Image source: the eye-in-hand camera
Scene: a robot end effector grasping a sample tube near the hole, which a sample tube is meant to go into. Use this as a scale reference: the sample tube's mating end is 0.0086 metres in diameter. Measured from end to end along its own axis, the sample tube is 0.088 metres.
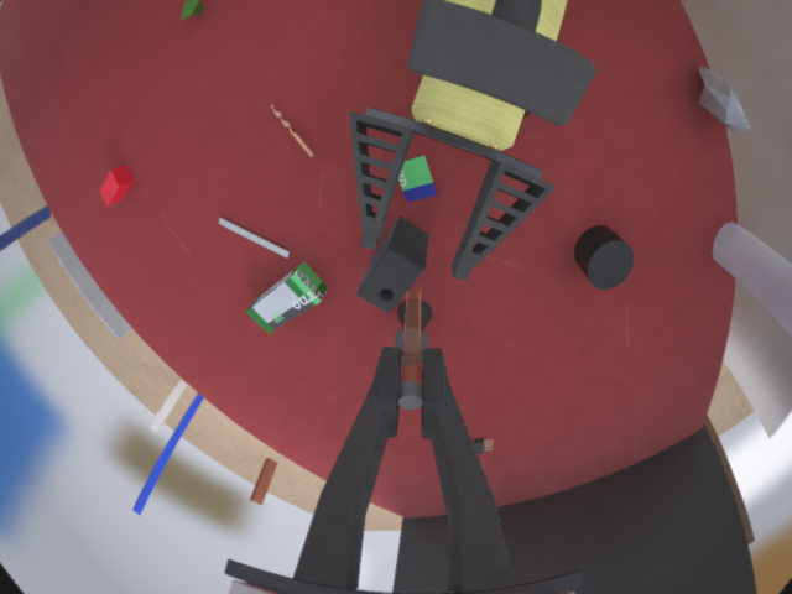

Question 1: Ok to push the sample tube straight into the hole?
Not yet. Tilt the sample tube's tail end 3.7 deg to the left, pivoting on its leading end. Move the sample tube 16.5 mm to the left and 18.0 mm away from the viewer. Then guide it straight in.
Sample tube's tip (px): (413, 286)
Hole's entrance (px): (386, 295)
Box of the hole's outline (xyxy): [379, 288, 393, 301]
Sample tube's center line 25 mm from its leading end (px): (413, 310)
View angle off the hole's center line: 36.1 deg
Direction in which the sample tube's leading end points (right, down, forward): [0.05, -0.53, 0.85]
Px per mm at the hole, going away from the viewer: 1.2
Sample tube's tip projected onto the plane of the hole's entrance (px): (415, 278)
